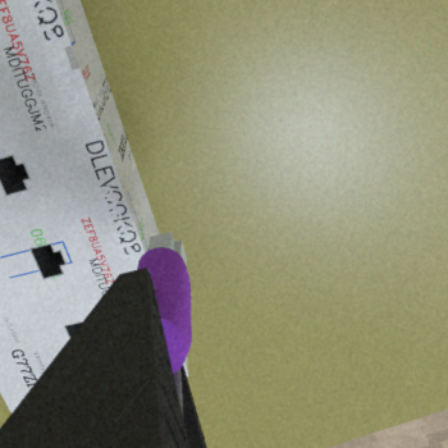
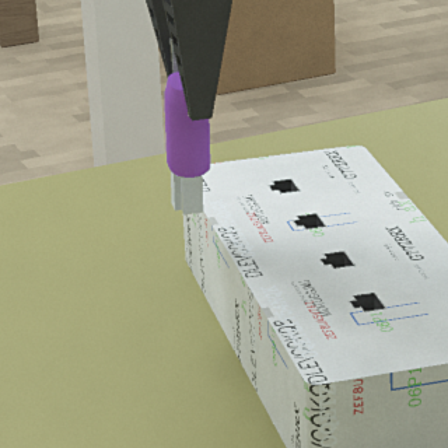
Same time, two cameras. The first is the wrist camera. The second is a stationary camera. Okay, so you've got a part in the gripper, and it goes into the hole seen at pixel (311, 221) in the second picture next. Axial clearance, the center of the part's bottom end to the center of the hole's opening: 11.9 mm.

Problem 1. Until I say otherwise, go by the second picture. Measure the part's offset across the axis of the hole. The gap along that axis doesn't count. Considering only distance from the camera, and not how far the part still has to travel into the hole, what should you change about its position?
Move it farther from the camera
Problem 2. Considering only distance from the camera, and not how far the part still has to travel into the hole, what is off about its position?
It is too close to the camera
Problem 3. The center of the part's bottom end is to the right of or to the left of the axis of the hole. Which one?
Left
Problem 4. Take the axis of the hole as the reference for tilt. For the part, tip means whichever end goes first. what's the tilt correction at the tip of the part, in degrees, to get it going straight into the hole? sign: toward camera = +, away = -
+7°
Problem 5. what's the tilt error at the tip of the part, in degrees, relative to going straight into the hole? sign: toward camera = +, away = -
-7°
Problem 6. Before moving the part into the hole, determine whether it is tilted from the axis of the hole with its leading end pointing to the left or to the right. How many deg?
2° left
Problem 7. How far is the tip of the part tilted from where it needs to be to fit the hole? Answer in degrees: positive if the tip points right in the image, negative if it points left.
-2°
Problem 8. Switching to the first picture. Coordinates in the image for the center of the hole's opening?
(47, 261)
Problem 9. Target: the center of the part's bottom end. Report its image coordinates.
(166, 251)
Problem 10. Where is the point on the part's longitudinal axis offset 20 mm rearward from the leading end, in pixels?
(163, 285)
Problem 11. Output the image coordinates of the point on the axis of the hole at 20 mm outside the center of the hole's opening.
(32, 300)
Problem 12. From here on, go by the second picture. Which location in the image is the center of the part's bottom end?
(189, 205)
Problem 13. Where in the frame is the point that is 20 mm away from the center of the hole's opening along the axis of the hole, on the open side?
(309, 166)
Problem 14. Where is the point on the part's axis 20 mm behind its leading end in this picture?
(188, 152)
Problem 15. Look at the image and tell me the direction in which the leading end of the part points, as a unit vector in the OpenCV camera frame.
[-0.04, 0.86, 0.52]
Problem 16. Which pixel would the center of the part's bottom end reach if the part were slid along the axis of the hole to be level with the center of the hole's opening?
(191, 238)
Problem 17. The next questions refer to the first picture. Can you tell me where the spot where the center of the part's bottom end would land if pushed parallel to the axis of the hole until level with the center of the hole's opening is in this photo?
(166, 230)
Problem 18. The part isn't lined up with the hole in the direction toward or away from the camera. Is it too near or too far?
Too near
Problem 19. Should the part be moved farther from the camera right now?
Yes
